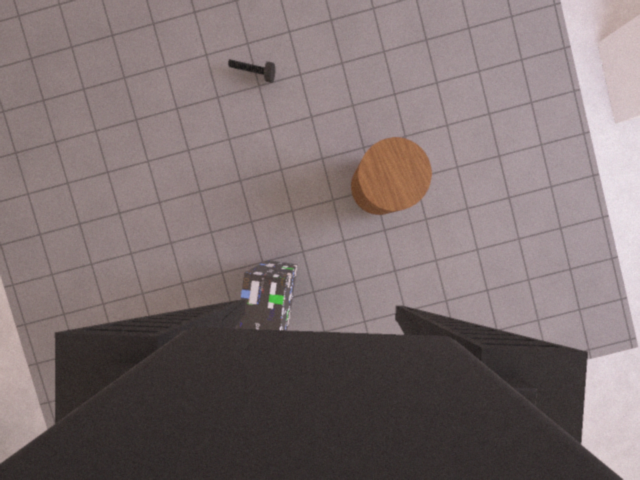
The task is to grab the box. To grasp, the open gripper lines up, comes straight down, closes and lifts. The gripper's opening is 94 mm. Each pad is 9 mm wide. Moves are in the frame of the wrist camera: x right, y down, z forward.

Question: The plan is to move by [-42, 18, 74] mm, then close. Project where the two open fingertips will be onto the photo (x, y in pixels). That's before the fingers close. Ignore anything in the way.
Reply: [222, 305] and [325, 309]

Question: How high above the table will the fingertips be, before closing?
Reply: 65 mm

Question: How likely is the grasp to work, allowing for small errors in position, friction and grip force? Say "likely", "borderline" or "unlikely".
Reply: likely

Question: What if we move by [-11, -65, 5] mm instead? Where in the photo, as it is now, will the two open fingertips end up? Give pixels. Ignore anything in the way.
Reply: [230, 205] and [376, 210]

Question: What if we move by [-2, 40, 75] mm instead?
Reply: [266, 330] and [369, 334]
